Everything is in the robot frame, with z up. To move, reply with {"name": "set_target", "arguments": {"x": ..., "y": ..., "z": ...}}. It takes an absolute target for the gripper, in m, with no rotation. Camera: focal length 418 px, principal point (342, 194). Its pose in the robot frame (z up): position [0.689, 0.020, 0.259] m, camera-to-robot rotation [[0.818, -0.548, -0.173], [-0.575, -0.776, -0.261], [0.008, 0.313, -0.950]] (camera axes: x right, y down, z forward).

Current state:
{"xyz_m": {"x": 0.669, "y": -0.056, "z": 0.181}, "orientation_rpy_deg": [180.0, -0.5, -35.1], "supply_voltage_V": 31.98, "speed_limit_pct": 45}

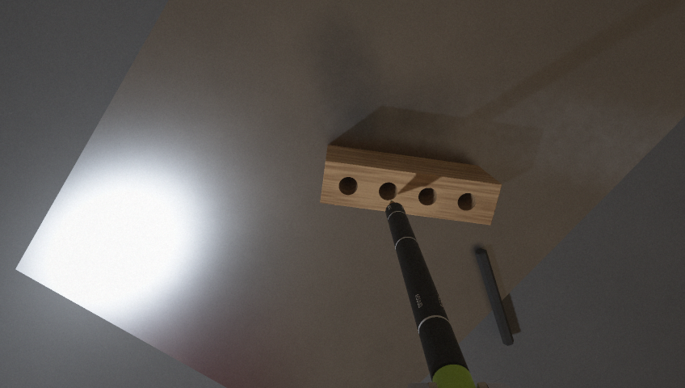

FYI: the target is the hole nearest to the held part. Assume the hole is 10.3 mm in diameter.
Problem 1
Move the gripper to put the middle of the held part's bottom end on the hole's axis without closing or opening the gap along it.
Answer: {"name": "set_target", "arguments": {"x": 0.670, "y": -0.052, "z": 0.181}}
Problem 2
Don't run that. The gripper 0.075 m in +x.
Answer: {"name": "set_target", "arguments": {"x": 0.744, "y": -0.056, "z": 0.181}}
